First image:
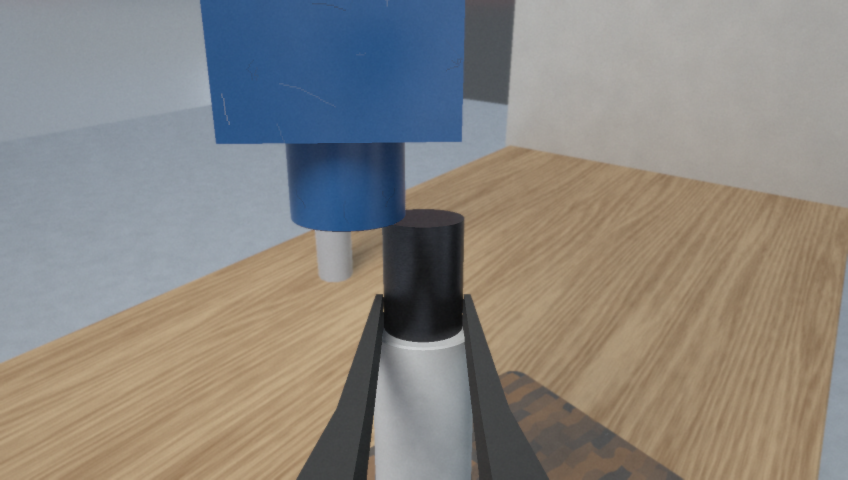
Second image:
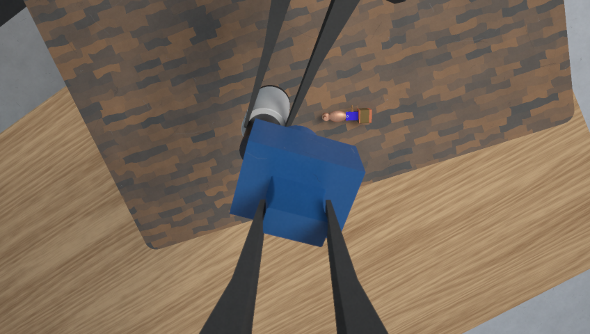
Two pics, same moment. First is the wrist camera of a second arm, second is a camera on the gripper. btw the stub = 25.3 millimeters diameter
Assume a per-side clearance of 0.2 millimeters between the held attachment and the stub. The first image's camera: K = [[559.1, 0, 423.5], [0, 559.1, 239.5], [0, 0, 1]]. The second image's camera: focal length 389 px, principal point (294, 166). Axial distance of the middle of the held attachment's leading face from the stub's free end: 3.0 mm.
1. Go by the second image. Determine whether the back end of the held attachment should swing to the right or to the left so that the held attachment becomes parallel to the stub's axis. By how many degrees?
0°
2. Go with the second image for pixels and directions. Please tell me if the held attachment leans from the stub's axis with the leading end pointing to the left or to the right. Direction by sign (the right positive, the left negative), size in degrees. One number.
0
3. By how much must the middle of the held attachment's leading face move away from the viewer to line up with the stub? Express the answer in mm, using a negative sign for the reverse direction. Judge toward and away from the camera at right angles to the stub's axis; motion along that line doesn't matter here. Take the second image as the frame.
6.1
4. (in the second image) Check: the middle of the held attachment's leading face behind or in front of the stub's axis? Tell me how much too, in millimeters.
6.1 mm in front
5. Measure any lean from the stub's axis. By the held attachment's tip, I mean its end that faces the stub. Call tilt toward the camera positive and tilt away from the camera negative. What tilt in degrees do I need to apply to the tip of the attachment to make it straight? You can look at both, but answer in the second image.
+3°
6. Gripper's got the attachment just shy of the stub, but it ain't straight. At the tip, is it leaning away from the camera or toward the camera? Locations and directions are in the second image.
Away
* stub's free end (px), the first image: (423, 217)
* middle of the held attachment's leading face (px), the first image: (348, 215)
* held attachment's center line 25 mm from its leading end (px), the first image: (345, 126)
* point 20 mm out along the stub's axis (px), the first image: (423, 151)
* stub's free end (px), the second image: (259, 151)
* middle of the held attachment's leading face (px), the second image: (296, 149)
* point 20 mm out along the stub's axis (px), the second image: (255, 165)
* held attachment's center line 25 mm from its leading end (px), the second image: (295, 166)
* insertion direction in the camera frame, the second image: [0.02, -0.45, 0.89]
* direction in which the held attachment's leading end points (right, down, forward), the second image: [0.01, -0.41, 0.91]
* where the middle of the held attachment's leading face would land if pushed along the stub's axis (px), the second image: (296, 147)
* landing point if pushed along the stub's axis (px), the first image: (349, 225)
